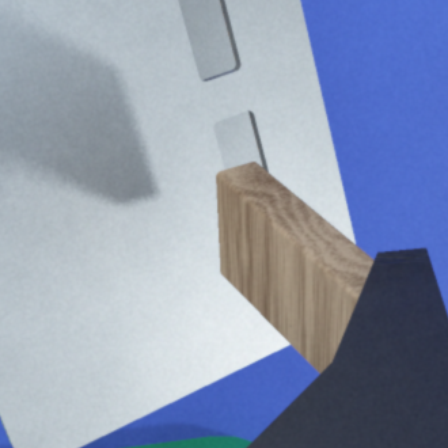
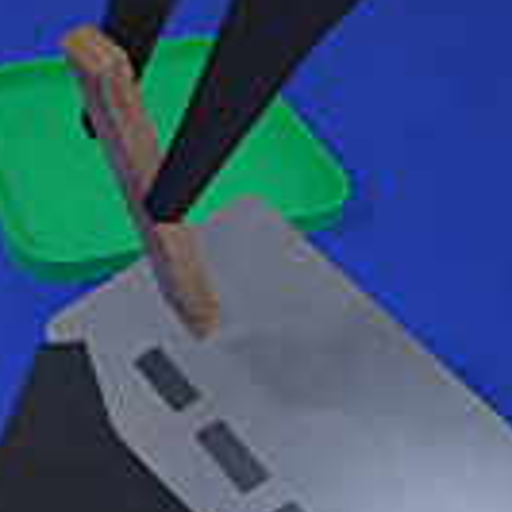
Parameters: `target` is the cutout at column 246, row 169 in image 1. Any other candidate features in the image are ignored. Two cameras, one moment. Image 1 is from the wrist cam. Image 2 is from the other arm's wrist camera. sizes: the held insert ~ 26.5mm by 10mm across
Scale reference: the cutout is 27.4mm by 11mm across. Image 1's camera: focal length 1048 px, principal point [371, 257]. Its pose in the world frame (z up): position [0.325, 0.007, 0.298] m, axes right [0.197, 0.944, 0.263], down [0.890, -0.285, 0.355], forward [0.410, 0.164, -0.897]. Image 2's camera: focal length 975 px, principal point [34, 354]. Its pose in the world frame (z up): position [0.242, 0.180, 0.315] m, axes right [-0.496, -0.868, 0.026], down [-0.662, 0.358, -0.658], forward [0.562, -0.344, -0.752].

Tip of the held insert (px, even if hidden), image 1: [236, 217]
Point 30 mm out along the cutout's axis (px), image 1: [308, 194]
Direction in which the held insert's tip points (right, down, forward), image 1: [-0.58, -0.48, 0.66]
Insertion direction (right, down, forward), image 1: [-0.54, -0.25, 0.80]
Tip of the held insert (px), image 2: [194, 314]
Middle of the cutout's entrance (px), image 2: [166, 378]
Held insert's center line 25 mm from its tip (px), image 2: [172, 258]
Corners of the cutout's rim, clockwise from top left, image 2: [131, 360], [157, 344], [202, 396], [176, 414]
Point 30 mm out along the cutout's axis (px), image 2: [154, 332]
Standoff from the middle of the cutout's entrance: 24.9 mm
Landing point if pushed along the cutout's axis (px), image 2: [202, 353]
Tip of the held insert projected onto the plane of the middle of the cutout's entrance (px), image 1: [190, 194]
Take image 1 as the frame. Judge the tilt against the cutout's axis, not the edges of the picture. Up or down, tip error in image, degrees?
Up 11°
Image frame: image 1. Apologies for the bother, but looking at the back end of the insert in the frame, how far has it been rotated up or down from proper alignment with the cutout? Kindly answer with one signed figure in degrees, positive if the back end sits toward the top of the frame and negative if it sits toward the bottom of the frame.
-11°
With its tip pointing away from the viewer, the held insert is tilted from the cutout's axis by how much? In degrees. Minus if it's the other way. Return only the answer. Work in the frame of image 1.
-11
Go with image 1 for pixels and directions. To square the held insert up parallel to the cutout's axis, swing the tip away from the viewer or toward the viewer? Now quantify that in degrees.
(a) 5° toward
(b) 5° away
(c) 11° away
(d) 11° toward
c
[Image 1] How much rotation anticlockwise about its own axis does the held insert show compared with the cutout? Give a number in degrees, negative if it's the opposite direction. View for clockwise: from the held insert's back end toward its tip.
-6
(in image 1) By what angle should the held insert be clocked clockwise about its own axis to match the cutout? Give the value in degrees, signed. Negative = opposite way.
-6
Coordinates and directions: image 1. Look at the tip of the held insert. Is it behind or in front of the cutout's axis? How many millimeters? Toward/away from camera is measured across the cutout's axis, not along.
11.1 mm in front
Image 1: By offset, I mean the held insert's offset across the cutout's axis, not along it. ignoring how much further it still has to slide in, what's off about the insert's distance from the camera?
it's too close
